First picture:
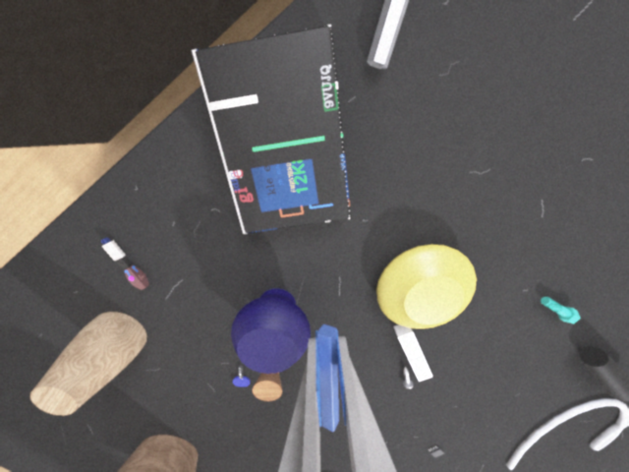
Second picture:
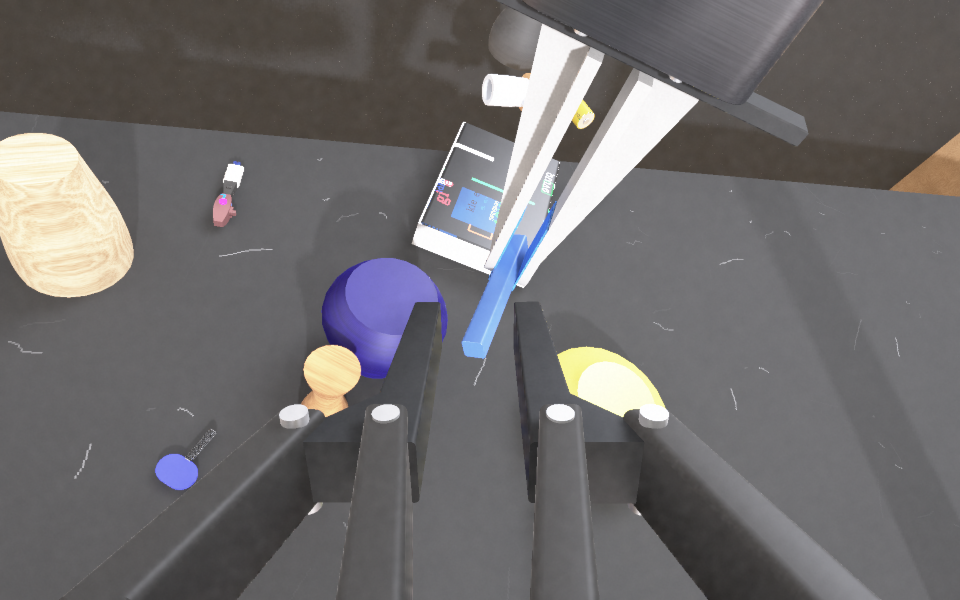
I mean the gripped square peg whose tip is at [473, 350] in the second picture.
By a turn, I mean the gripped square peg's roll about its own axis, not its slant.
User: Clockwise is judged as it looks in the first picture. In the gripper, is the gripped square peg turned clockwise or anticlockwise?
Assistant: clockwise

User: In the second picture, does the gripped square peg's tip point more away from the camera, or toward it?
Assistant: toward
